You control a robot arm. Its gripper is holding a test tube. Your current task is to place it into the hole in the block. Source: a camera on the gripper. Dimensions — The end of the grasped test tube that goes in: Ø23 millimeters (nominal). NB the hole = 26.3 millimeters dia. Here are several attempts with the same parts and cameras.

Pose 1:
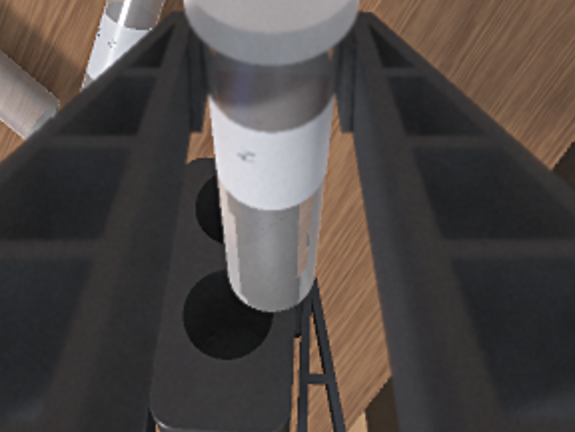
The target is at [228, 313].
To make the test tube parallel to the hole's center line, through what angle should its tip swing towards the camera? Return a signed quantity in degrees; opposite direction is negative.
0

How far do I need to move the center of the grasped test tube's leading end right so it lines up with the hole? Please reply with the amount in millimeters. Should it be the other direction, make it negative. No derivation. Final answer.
-12.8
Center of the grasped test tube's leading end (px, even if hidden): [271, 269]

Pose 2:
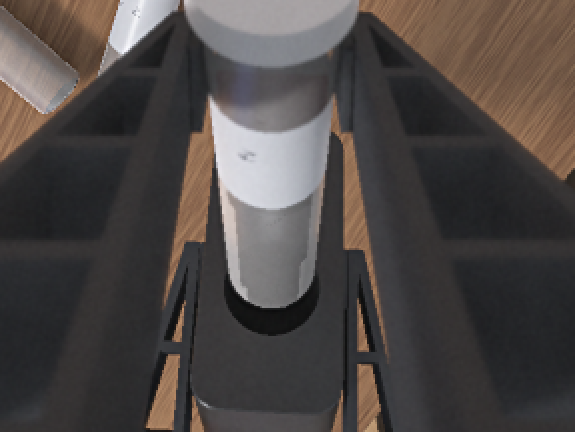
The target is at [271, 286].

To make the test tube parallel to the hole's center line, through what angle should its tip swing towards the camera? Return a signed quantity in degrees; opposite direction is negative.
0

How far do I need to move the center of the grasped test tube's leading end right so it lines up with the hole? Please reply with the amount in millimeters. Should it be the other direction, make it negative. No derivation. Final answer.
0.1
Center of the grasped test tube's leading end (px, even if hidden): [271, 266]

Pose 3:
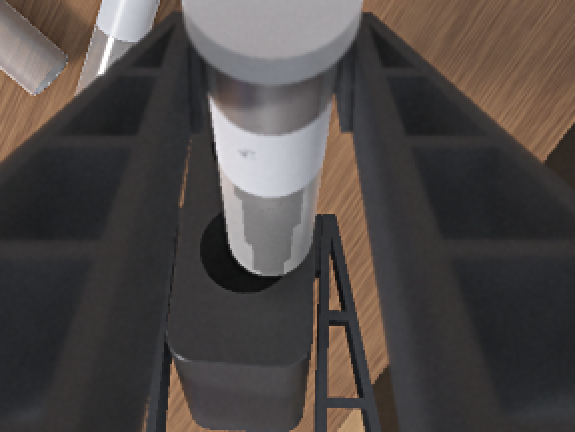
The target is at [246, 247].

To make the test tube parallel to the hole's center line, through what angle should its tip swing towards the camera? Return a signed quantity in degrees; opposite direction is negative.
6

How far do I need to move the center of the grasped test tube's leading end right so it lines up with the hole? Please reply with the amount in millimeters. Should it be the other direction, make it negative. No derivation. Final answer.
-6.8
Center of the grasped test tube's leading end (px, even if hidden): [270, 234]

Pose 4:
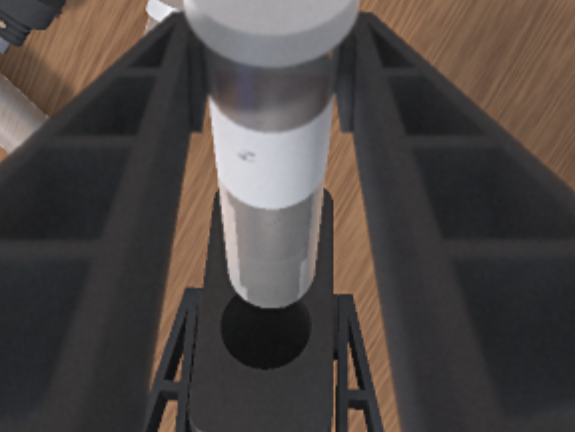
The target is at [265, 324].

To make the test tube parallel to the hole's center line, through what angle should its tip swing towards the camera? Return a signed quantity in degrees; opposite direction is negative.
9

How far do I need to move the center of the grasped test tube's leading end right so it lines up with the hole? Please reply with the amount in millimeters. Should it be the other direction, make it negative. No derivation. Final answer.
-2.0
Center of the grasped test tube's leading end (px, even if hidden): [271, 266]

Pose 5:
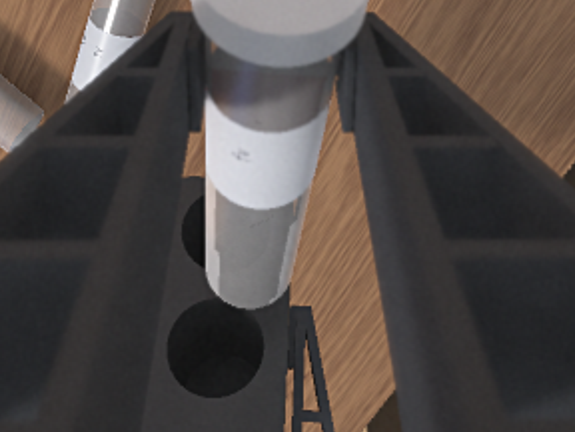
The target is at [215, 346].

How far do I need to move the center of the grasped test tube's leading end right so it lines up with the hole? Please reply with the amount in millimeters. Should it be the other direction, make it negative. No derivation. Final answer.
-11.4
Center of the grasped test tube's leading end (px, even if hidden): [249, 266]

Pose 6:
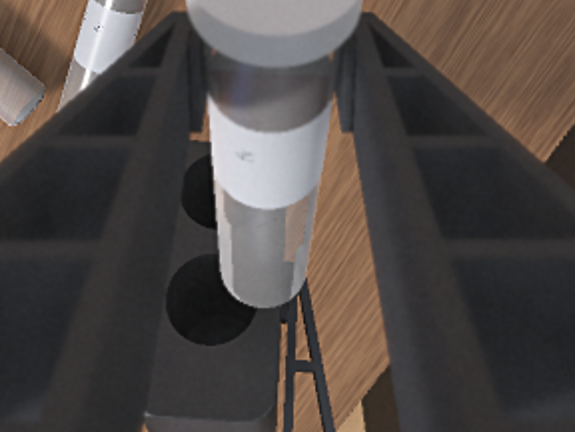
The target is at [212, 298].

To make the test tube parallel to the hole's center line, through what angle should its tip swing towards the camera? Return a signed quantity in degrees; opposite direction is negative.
0

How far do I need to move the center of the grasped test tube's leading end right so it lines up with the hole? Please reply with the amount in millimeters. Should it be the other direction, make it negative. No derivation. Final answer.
-14.9
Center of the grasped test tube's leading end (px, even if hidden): [263, 266]

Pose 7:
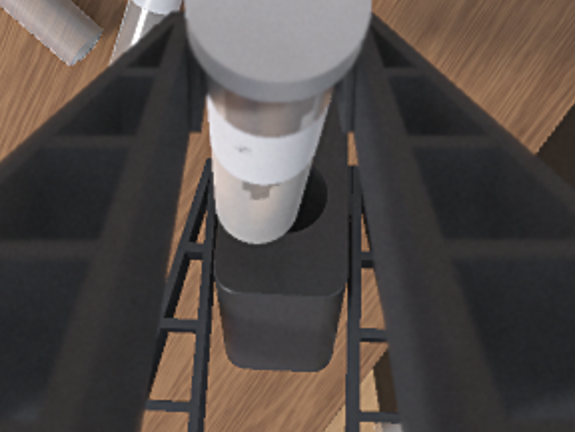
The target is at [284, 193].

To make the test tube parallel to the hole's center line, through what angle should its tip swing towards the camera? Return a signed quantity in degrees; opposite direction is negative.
11

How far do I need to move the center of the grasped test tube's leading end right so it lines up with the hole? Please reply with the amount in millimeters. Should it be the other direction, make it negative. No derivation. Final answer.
8.0
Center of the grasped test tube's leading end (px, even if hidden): [257, 202]

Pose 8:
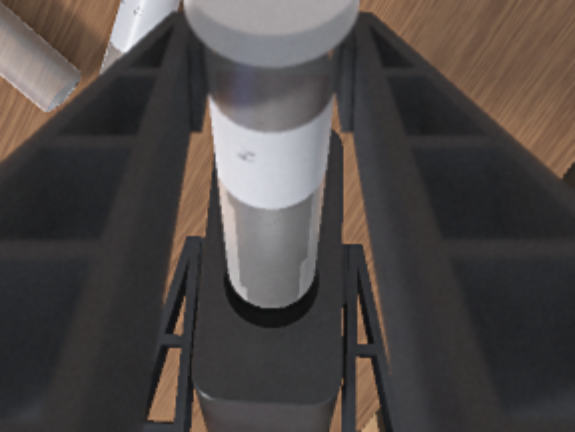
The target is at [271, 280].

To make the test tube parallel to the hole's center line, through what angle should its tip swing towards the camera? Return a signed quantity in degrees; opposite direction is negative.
0

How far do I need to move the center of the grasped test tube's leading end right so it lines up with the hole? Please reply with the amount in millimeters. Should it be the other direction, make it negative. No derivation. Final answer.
0.0
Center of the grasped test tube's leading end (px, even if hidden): [271, 266]
